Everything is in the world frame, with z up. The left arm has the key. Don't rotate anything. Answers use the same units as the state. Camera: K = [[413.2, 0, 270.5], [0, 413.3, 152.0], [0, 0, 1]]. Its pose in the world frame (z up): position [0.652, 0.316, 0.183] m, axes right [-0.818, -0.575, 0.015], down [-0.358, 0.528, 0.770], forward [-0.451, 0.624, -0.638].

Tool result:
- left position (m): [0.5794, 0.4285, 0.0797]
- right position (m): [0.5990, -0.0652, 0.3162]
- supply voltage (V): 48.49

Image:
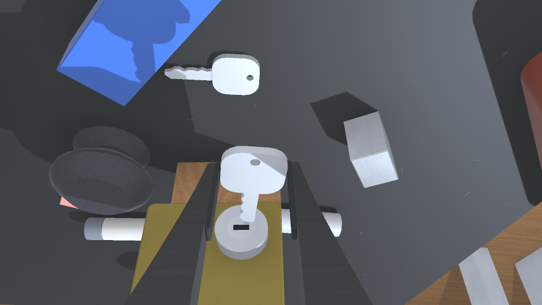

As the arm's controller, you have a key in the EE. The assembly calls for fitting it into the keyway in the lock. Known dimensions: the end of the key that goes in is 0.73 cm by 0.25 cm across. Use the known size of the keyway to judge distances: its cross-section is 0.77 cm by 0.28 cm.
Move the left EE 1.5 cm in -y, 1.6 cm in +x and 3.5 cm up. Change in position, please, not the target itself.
[0.0160, -0.0150, 0.0350]
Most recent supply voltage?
48.49 V
